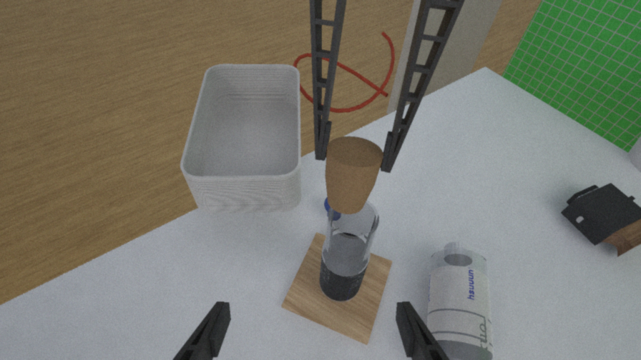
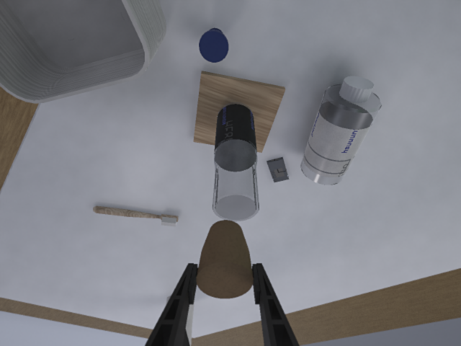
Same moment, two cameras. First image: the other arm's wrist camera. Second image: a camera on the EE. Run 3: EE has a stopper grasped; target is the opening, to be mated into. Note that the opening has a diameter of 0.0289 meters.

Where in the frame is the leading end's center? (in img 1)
(345, 201)

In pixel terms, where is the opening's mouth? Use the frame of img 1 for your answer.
(353, 216)

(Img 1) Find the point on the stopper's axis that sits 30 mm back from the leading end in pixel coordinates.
(353, 160)

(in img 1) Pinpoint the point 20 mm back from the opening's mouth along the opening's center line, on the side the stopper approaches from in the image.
(357, 198)

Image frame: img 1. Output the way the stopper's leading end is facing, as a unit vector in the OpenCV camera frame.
[-0.10, 0.79, 0.61]

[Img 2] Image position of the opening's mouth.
(235, 208)

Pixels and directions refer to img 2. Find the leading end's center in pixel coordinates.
(225, 232)

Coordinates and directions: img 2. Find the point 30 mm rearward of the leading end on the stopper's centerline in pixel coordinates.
(225, 271)

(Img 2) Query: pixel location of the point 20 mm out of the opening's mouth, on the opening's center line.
(236, 233)

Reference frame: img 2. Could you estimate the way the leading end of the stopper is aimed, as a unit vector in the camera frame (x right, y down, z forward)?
[0.00, -0.51, 0.86]

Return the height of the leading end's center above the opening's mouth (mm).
18.0 mm

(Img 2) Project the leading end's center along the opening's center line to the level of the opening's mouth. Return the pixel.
(226, 210)

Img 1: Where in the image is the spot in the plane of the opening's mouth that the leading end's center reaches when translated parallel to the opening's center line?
(343, 217)

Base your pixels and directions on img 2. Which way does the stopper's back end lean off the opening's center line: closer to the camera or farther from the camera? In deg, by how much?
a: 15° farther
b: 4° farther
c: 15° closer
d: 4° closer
c

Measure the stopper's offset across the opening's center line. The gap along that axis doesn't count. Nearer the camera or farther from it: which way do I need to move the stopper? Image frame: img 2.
Nearer the camera.

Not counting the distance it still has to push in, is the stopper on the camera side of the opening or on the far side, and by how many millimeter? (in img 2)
On the far side, 2.4 mm.

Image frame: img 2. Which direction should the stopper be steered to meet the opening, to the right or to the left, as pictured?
It should be steered to the right.

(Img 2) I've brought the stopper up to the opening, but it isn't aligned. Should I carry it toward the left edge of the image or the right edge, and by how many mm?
The right edge, 6.5 mm
